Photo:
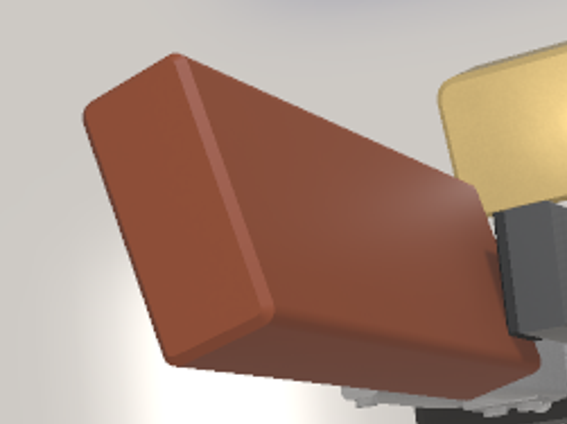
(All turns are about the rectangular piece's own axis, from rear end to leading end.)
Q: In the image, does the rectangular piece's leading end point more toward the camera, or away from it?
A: toward
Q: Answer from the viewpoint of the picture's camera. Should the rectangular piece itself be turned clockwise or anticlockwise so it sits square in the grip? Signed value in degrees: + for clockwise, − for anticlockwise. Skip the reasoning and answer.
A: +13.5
